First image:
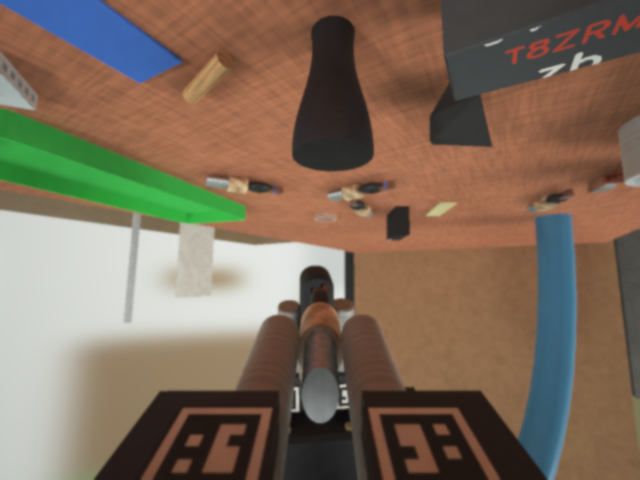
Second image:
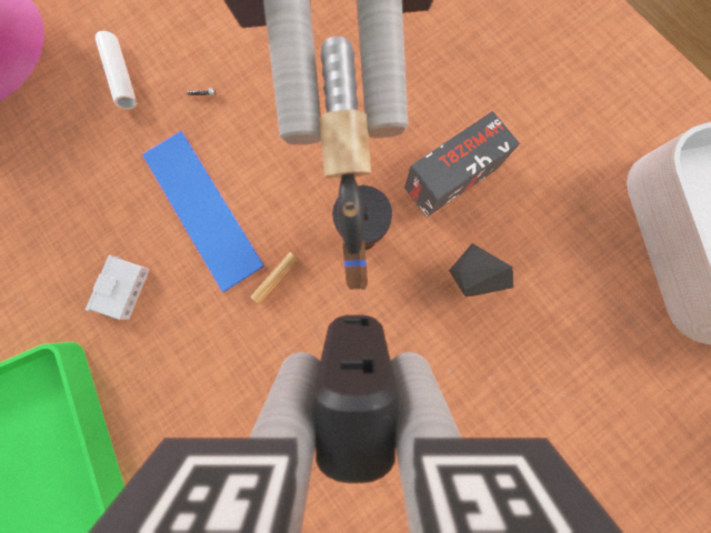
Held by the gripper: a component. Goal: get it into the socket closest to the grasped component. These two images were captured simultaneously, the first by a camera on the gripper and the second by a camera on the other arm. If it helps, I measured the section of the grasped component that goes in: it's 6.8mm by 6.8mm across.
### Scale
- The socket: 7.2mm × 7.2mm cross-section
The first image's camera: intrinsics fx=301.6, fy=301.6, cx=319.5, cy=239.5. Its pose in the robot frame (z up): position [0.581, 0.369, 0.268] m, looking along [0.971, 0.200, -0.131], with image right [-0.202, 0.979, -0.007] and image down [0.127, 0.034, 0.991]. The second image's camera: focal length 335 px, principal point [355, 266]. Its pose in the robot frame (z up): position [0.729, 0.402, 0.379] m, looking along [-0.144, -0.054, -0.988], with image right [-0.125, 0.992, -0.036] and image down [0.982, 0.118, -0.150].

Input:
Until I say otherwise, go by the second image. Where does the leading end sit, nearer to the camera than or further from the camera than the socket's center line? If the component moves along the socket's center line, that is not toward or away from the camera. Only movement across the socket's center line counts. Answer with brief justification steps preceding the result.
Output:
The second image: leading end at [357, 288], socket at [356, 321]
The first image: leading end at [320, 290], socket at [318, 291]
Let g be the gap along the axis, d the offset away from the second image's camera, and s the offset to the right in the second image
s ≈ 0.2 mm
In the second image it looks 10.3 mm out along the axis: 0.94 g + 0.34 d = 10.3
In the first image it looks -0.2 mm out along the axis: 0.37 g - 0.91 d + 0.18 s = -0.2
Solving: g = 9.5 mm, d = 4.1 mm
Final answer: Further

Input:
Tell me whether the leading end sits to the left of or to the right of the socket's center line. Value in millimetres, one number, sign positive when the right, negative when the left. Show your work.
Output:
Leading end at [357, 288], socket at [356, 321]
Gap along the axis ≈ 9.5 mm
Pushed straight in, it lands at [357, 316]
Its miss has a component of 0.6 px to the right
Scale that way ≈ 3.15 px/mm
Offset = 0.6 / 3.15 = 0.2 mm
Final answer: 0.2

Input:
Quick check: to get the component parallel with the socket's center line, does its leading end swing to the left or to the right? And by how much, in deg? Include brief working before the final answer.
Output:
Leading end at [357, 288]
50 mm back along its center line: [343, 122]
If it were straight, that would be at [357, 121]
The difference has a component of 14.4 px to the left
At about 3.43 px/mm, that's 14.4 / 3.43 = 4.2 mm
Its rear end leans asin(4.2 / 50) = 5° that way, so its leading end points to the right
Final answer: Left, 5°
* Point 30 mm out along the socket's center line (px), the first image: [324, 318]
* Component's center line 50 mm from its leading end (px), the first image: [320, 350]
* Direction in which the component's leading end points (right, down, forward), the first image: [0.00, -0.20, 0.98]
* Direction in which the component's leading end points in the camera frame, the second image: [0.08, 0.98, 0.18]
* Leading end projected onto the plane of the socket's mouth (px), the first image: [318, 283]
